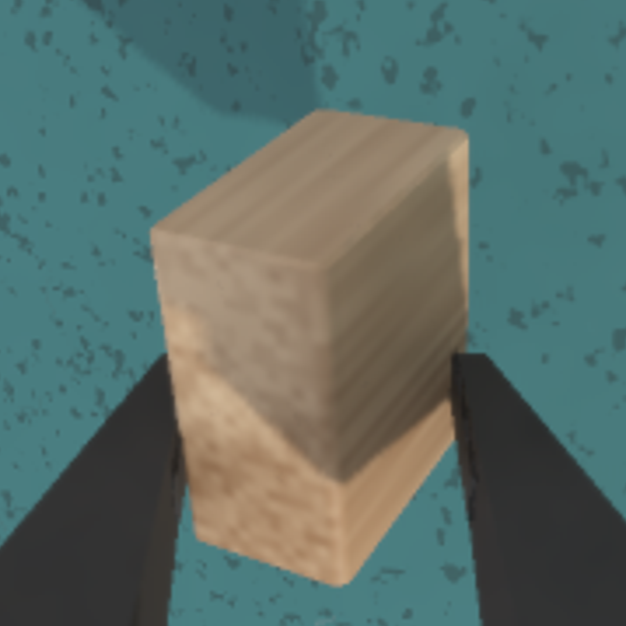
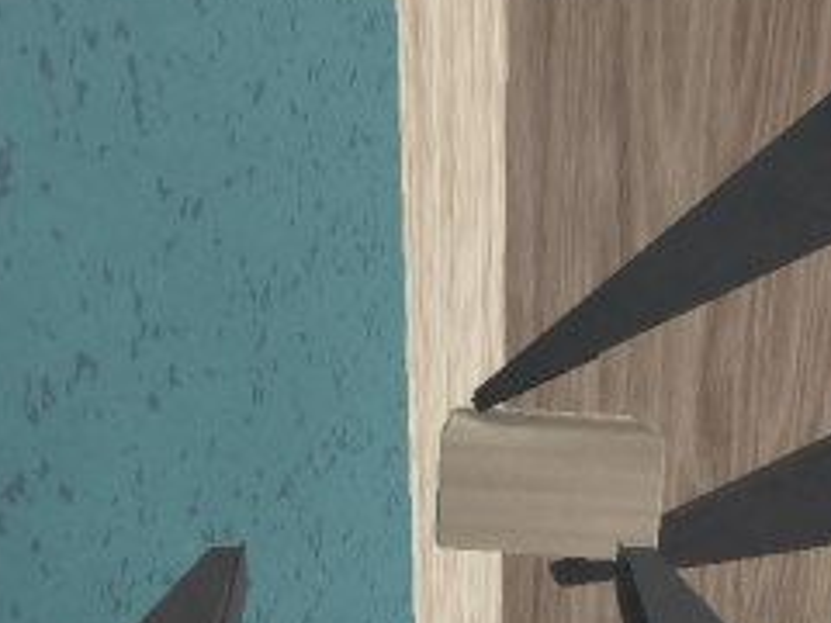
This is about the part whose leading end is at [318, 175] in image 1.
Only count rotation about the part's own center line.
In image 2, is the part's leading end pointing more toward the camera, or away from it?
Toward

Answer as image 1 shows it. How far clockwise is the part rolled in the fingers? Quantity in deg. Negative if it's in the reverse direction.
+29
